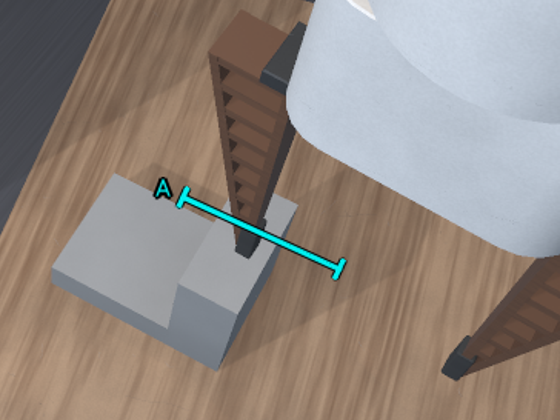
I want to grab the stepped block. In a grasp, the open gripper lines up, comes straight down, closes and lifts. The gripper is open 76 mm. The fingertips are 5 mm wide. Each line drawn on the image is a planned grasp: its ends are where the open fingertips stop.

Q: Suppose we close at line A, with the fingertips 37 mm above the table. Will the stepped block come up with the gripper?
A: Yes
